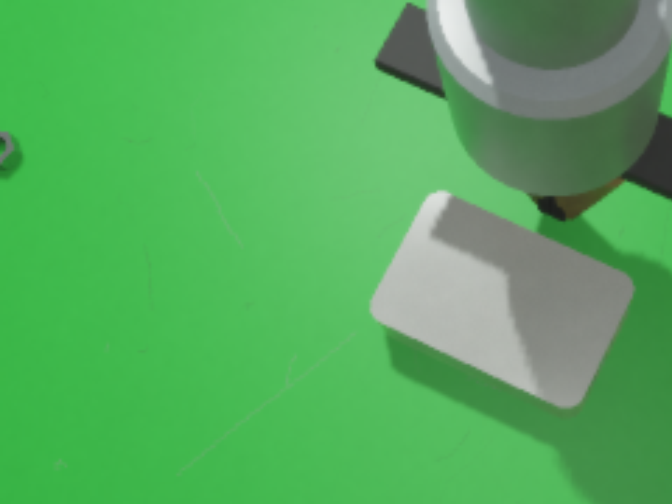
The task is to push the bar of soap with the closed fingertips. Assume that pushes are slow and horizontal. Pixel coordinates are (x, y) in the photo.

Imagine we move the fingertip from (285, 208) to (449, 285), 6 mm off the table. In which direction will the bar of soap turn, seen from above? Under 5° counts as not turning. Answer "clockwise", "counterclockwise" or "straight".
straight
